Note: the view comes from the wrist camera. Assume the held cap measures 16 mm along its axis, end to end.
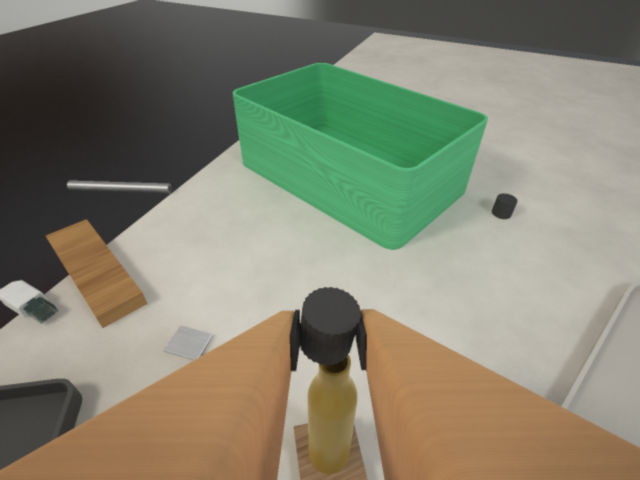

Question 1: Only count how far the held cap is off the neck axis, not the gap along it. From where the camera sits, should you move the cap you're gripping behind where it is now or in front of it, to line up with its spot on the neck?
Behind
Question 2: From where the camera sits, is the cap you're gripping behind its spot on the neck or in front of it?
In front
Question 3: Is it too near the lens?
Yes
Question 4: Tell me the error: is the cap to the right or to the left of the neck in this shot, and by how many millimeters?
To the left, 3 millimeters
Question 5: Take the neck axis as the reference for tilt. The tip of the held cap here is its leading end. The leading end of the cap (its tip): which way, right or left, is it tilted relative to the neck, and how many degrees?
Left, 6°
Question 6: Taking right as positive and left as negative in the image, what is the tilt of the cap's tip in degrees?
-6°
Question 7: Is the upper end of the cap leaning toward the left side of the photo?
No
